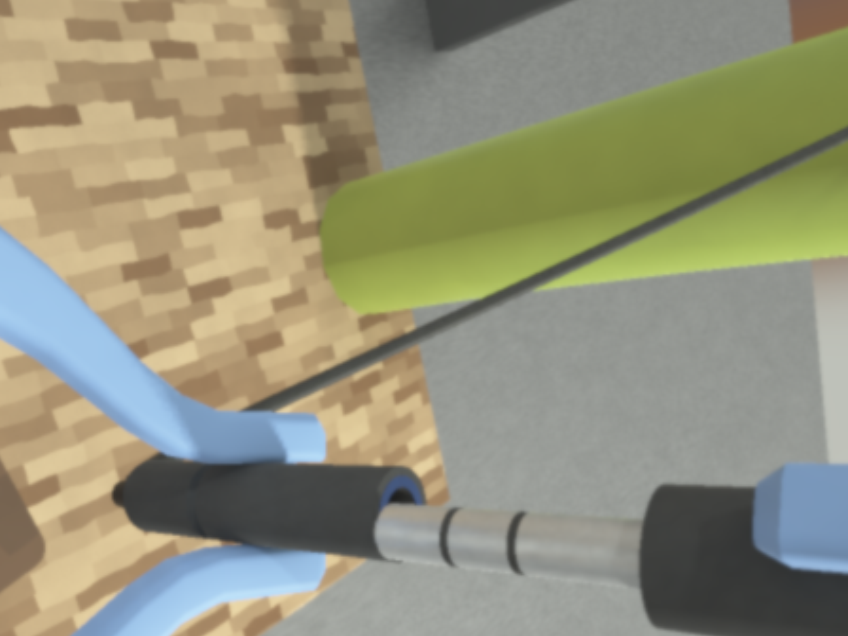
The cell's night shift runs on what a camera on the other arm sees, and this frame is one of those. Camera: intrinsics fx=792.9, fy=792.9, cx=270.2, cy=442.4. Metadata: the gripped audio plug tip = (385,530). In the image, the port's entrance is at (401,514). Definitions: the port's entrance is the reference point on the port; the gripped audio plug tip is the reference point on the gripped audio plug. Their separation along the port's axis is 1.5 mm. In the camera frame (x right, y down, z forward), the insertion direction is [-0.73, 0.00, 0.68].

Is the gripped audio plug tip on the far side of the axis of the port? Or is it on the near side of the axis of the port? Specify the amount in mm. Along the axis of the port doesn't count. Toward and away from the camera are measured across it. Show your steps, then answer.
Tip at (385,530), port at (401,514)
Gap along the axis ≈ 1.5 mm
Pushed straight in, it lands at (374,529)
Its miss has a component of 25.3 px to the near side
Scale that way ≈ 4.81 px/mm
Offset = 25.3 / 4.81 = 5.3 mm
Answer: near side, 5.3 mm
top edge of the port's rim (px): (403,486)
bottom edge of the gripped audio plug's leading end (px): (384,549)
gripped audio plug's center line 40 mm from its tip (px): (795,568)
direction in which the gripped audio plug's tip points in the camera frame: [-0.73, 0.00, 0.68]
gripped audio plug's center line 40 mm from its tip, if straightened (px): (795,568)
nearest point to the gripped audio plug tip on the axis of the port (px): (411,514)
